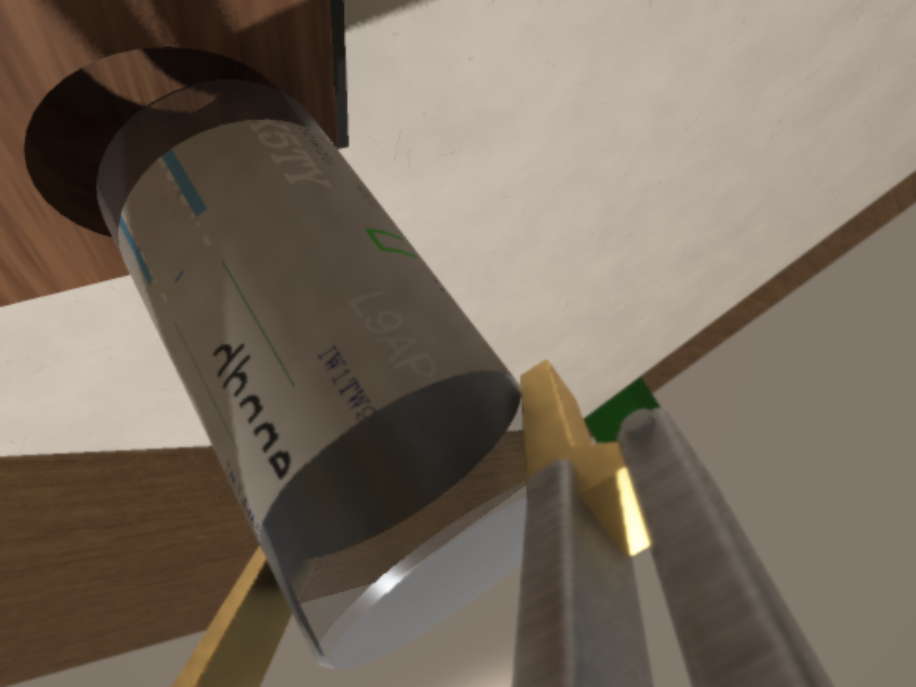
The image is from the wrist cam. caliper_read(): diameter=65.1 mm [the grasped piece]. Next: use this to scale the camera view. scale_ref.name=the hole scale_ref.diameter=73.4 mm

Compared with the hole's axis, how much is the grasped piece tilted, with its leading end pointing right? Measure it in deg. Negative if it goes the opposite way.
-8

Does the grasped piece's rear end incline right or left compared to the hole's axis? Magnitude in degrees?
right, 8 deg

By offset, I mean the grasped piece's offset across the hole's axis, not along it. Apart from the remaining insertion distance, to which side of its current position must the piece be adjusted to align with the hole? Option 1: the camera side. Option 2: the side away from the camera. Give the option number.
1

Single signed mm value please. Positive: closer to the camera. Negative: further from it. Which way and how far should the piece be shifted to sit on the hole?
1.8

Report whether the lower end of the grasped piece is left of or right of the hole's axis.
right

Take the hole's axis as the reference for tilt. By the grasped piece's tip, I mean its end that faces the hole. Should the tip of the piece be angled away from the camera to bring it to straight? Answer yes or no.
no

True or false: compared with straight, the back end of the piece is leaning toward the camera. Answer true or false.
true

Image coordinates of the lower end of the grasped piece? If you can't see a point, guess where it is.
(219, 177)

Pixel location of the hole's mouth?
(176, 157)

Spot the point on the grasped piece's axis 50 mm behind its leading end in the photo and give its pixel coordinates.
(291, 293)

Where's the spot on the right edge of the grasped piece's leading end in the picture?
(315, 145)

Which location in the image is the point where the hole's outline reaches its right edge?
(299, 130)

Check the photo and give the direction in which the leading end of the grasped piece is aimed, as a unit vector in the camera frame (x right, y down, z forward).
[-0.56, -0.70, 0.44]

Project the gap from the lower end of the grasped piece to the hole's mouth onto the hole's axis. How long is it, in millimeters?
9.7 mm

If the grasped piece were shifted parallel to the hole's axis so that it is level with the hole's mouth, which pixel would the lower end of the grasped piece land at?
(211, 154)
